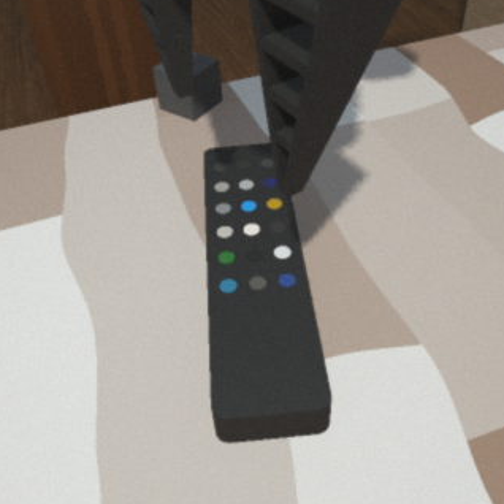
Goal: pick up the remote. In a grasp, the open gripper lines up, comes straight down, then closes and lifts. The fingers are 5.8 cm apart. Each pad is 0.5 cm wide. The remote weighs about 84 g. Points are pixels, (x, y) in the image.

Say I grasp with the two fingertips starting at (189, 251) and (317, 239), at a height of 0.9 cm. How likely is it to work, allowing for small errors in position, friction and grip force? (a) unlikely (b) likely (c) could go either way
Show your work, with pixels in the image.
Way in: clear.
The fingers overlap it by 0.7 cm from their tips.
Width at the pads: 4.0 cm
Once gripped, the pads press on it head-on.
Weight: about 84 g
Center of mass: (254, 261), 0.9 cm horizontally from the middle of where it's gripped
The pads can hold that.
Answer: b
